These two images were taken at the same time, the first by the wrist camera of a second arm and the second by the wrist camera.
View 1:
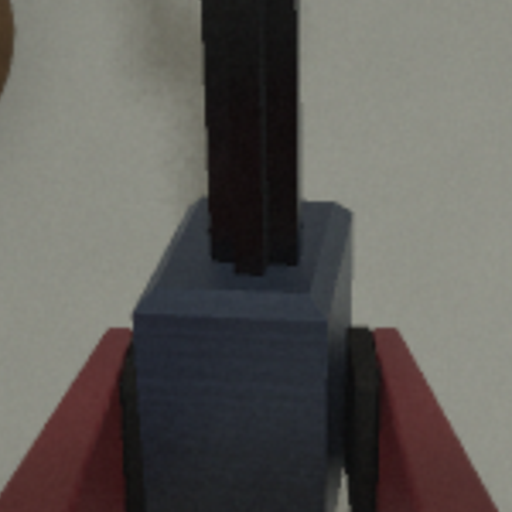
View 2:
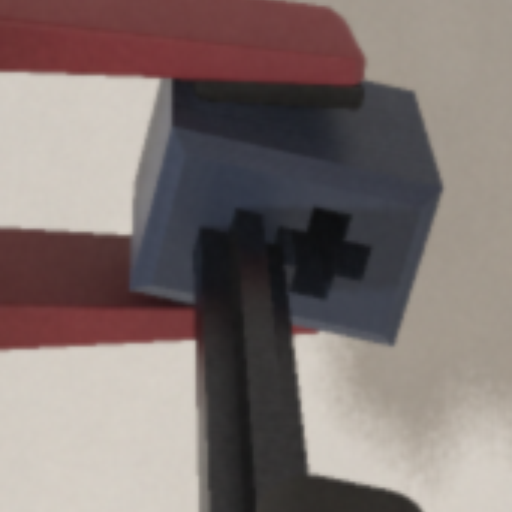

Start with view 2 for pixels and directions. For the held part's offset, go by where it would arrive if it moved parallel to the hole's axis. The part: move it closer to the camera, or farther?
Farther

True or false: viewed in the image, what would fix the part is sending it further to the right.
True

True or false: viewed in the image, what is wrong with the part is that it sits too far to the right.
False

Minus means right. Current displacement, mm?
6.8 mm
